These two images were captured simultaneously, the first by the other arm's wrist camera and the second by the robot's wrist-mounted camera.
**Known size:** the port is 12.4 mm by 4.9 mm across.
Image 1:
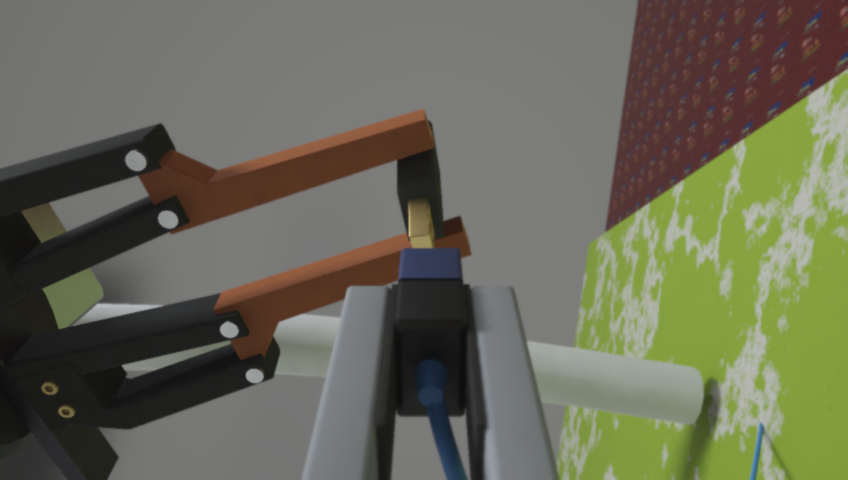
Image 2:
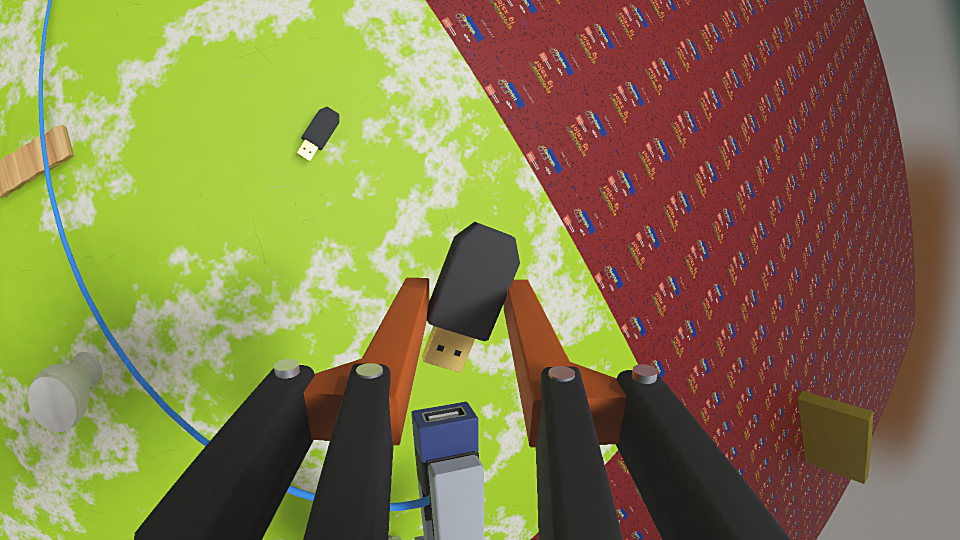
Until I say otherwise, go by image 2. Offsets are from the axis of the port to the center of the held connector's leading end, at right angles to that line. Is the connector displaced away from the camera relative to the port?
No
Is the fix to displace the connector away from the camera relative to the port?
Yes
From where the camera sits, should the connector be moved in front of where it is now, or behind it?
behind
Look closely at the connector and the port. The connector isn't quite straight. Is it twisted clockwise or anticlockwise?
clockwise
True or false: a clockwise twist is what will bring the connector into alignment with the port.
False
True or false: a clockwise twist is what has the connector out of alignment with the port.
True
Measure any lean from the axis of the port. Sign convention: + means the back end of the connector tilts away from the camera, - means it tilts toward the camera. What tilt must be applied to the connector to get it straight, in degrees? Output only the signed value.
-4
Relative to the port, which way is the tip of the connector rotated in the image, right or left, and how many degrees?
Left, 23 degrees
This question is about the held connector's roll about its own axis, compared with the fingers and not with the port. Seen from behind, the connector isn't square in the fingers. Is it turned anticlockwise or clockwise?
anticlockwise
